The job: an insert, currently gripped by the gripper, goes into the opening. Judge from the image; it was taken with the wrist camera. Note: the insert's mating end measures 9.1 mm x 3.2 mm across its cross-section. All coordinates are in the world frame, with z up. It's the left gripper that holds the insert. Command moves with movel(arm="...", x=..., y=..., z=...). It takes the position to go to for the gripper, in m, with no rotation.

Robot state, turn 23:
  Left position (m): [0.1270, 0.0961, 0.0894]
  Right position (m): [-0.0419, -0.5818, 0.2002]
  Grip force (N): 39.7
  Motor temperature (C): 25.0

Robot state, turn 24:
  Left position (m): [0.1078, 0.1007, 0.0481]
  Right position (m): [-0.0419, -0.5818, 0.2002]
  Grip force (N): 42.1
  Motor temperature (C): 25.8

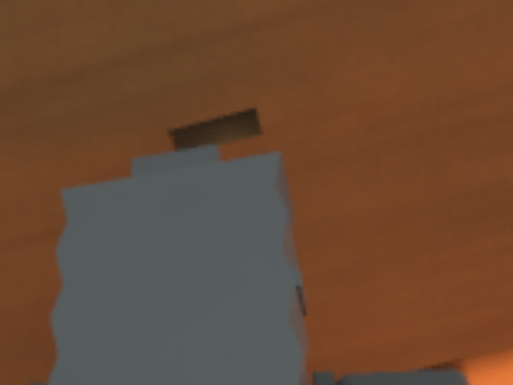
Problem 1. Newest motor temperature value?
25.8 C
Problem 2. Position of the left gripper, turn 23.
[0.1270, 0.0961, 0.0894]
